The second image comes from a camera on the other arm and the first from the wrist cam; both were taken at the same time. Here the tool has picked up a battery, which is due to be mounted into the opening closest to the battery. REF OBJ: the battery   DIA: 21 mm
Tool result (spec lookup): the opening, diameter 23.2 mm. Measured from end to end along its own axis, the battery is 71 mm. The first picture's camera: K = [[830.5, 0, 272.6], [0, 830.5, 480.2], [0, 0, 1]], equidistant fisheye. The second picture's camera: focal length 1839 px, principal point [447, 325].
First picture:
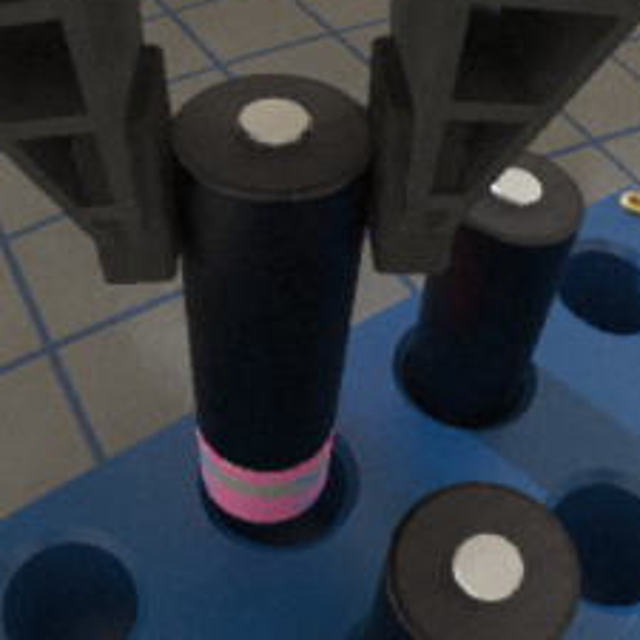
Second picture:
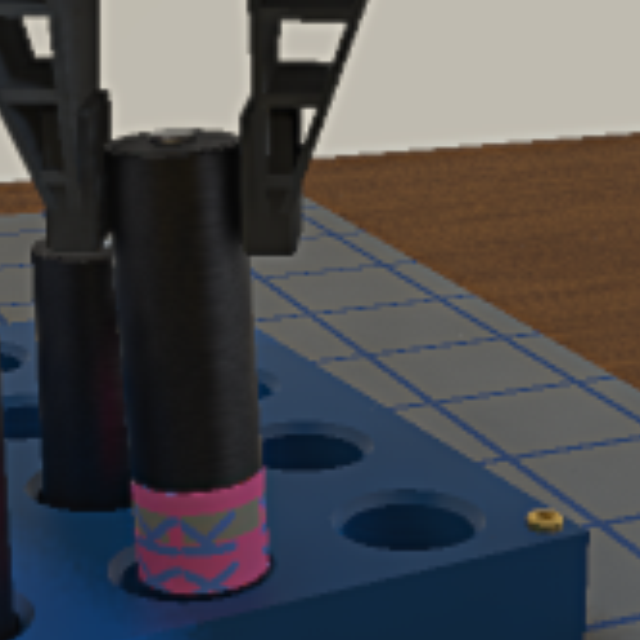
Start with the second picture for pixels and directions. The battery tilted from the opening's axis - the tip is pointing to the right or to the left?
Right
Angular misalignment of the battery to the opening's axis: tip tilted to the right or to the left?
Right
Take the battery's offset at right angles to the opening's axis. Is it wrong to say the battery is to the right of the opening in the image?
No
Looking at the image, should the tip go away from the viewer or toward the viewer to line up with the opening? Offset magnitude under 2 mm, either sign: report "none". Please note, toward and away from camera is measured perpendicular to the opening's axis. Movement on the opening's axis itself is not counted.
Away
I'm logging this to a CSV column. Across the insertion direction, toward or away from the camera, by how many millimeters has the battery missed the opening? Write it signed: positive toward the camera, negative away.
2.4
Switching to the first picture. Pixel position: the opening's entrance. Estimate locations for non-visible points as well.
[278, 478]
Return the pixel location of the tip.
[264, 466]
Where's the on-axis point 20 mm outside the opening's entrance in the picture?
[276, 415]
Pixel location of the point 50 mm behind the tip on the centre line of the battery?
[270, 261]
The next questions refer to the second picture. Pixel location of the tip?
[204, 568]
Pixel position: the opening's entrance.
[191, 565]
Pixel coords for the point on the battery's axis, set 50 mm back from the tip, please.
[182, 269]
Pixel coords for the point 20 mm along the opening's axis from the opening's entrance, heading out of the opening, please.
[188, 450]
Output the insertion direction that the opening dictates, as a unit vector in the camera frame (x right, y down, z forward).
[-0.02, 0.96, 0.29]
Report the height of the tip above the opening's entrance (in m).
0.0006 m
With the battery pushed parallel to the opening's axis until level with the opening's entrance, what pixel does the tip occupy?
[204, 571]
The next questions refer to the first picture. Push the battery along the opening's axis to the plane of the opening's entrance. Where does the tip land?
[264, 468]
